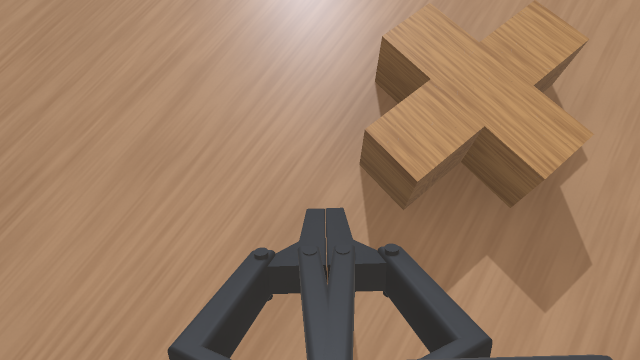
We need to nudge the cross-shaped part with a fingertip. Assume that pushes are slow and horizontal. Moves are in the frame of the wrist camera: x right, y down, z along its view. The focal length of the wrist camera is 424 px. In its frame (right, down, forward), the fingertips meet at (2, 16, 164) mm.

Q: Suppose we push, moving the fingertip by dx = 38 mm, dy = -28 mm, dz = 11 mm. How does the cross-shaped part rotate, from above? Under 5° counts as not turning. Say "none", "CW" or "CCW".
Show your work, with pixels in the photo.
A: The push goes from (325, 220) to (416, 149).
In the photo, it goes mostly right.
The center of mass is at (469, 104).
The push's line passes through the center of mass.
Pushing right, through the center of mass, slides it with almost no turn.
Answer: none
